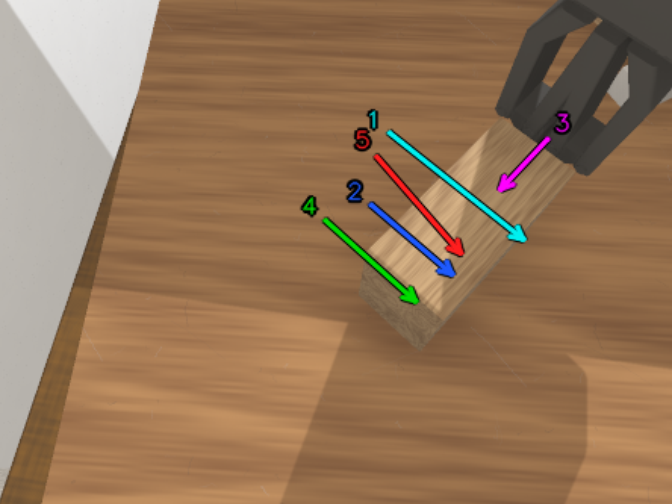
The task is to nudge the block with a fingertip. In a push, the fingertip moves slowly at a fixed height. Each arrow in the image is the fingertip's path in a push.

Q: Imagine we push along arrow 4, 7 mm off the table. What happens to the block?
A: It slides, and turns counterclockwise by about 50° (seen from above).
